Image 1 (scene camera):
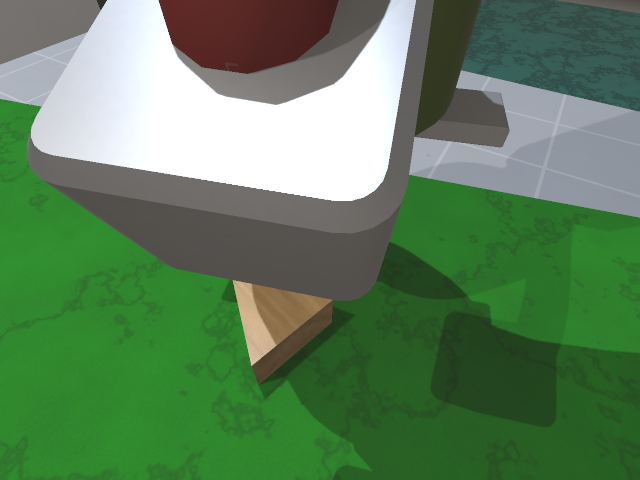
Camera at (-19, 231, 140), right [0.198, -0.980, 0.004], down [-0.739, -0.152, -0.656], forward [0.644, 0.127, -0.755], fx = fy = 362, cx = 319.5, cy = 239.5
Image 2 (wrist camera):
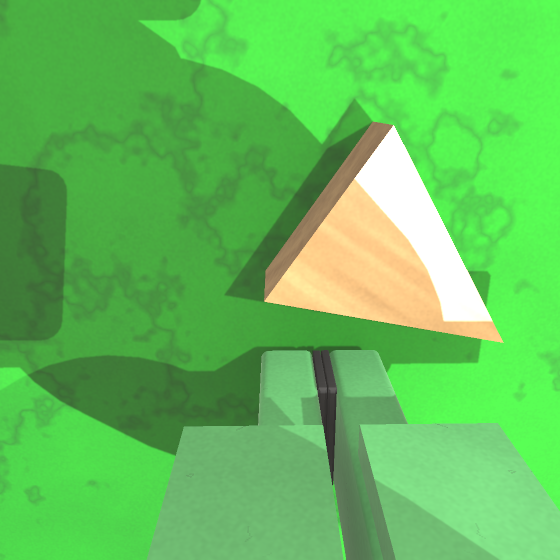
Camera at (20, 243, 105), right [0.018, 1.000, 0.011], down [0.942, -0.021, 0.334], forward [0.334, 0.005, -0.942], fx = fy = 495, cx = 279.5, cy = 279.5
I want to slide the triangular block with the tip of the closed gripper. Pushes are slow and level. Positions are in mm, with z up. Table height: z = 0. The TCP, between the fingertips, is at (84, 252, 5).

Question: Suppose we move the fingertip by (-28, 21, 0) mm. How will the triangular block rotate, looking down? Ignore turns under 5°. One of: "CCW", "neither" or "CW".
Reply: CCW
